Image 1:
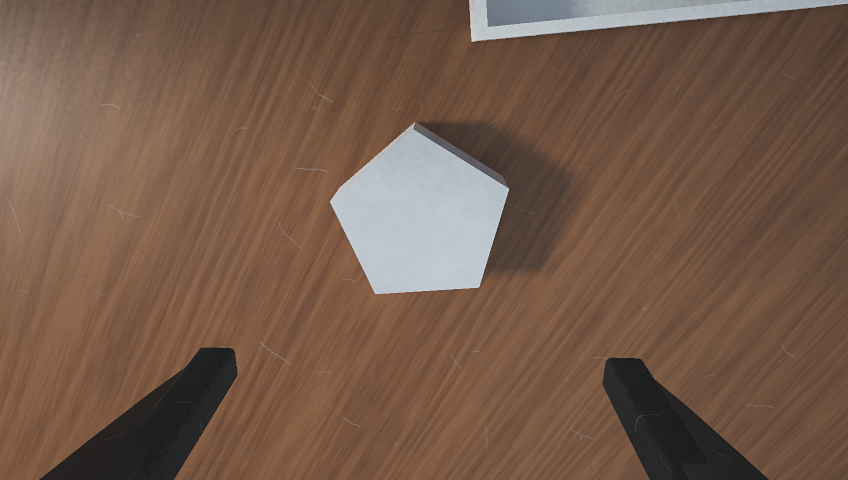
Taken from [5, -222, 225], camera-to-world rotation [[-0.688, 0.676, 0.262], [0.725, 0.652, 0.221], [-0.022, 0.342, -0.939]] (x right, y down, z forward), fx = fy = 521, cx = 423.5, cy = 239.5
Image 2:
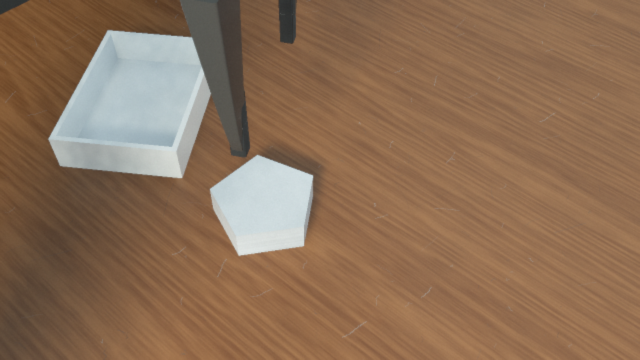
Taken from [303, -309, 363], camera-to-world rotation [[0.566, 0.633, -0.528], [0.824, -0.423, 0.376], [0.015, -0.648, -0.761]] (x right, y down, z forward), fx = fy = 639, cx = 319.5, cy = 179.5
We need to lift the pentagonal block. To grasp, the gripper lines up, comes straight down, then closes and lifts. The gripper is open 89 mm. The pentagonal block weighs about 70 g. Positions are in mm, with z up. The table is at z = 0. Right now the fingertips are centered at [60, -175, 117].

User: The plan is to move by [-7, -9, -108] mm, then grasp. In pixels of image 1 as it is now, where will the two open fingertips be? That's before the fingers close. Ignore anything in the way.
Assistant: [319, 199] and [526, 203]

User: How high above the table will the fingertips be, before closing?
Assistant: 9 mm

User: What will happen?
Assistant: It's held firmly, and lifts cleanly.

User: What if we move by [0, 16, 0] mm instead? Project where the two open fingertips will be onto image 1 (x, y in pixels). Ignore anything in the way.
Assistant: [287, 400] and [644, 409]

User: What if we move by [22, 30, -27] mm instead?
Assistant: [301, 413] and [583, 421]
